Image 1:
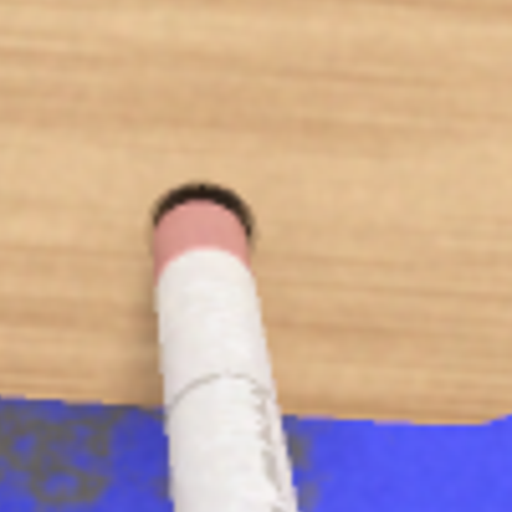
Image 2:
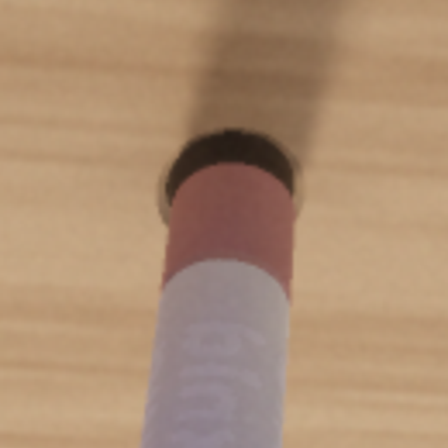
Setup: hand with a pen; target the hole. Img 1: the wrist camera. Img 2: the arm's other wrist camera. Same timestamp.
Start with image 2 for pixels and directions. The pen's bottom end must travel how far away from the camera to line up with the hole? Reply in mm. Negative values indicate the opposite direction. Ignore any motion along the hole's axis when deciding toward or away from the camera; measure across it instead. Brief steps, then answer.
Image 2: leading end at (234, 207), hole at (230, 193)
Image 1: leading end at (198, 241), hole at (201, 233)
Let g be the gap along the axis, d the offset away from image 2's camera, and s the offset to the right in image 2
s ≈ 0.2 mm
In image 2 it looks 0.9 mm out along the axis: 0.55 g + 0.84 d = 0.9
In image 1 it looks 0.7 mm out along the axis: 0.46 g - 0.87 d + 0.19 s = 0.7
Solving: g = 1.5 mm, d = 0.1 mm
Final answer: -0.1
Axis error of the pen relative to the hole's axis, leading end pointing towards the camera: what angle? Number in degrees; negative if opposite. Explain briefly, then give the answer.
If it were straight, the pen would be seen about 34° from end-on
It's seen about 36° from end-on
Its tail end leans 36 - 34 = 2° further from the camera, so its leading end points nearer to the camera
Final answer: 2
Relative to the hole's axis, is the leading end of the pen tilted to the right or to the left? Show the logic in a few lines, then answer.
Leading end at (234, 207)
20 mm back along its center line: (215, 399)
If it were straight, that would be at (247, 387)
The difference has a component of 32.9 px to the left
At about 15.98 px/mm, that's 32.9 / 15.98 = 2.1 mm
Its tail end leans asin(2.1 / 20) = 6° that way, so its leading end points to the right
Final answer: Right
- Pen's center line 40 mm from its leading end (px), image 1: (229, 465)
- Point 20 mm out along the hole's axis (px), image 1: (191, 342)
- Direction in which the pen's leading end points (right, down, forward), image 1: [-0.10, -0.53, 0.84]
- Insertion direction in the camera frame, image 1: [0.00, -0.57, 0.82]
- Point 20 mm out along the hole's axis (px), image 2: (244, 371)
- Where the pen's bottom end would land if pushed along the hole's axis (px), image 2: (233, 194)
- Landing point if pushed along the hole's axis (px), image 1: (199, 233)
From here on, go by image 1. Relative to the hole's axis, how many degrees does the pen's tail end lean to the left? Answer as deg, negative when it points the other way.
-5
